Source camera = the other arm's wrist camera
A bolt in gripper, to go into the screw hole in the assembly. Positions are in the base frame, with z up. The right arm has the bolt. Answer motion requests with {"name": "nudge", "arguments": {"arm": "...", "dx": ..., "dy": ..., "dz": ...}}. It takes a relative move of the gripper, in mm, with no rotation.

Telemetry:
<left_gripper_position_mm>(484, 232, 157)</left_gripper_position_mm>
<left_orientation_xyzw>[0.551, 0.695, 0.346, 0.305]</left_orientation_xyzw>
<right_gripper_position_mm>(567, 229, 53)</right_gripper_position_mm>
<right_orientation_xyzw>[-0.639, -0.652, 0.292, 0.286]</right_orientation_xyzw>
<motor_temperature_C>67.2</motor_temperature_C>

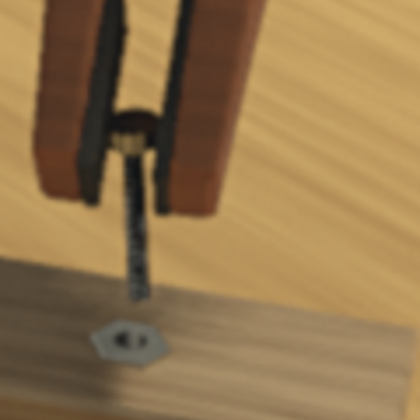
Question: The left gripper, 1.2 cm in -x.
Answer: {"name": "nudge", "arguments": {"arm": "left", "dx": -12, "dy": 0, "dz": 0}}
